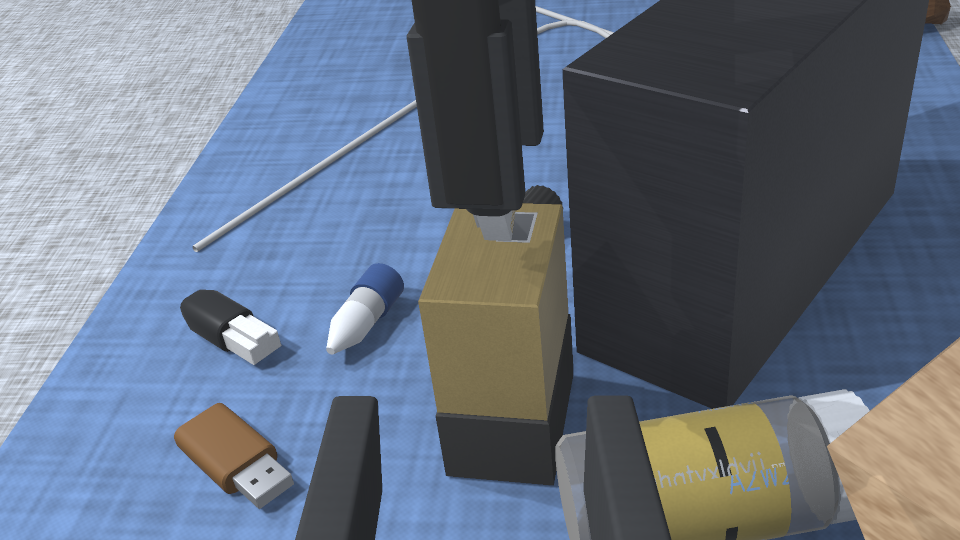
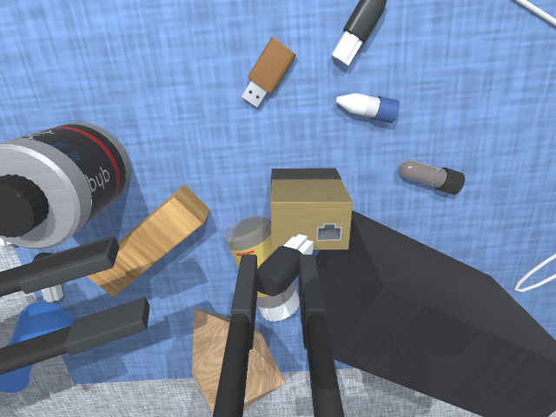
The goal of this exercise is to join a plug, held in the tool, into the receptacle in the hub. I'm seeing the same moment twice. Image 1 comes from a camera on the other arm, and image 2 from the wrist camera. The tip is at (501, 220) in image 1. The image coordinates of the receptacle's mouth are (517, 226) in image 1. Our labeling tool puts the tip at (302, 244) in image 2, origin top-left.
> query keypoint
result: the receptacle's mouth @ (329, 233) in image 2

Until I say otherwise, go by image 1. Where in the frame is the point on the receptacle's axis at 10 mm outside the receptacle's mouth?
(514, 194)
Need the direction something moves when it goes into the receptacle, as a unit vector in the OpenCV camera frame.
[0.10, 0.80, 0.59]
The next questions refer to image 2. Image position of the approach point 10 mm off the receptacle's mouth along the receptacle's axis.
(331, 242)
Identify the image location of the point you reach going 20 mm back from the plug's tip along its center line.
(286, 263)
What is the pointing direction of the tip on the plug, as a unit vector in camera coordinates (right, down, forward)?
[0.46, -0.37, 0.80]
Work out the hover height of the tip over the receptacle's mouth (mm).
13
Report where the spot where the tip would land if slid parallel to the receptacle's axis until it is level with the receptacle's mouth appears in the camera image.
(301, 233)
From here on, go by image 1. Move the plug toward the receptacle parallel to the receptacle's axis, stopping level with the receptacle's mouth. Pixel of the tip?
(505, 261)
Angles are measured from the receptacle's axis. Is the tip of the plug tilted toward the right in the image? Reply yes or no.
yes
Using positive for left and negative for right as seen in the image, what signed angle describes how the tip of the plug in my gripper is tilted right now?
-4.7°
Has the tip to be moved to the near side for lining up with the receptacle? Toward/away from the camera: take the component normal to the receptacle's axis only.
No
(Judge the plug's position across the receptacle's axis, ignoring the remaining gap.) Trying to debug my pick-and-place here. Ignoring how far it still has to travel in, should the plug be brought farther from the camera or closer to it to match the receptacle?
Farther
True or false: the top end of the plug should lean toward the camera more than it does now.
False
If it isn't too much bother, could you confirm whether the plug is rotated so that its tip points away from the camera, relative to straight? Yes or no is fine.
Yes
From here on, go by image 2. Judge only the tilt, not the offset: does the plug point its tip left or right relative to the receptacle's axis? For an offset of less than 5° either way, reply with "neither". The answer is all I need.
Right
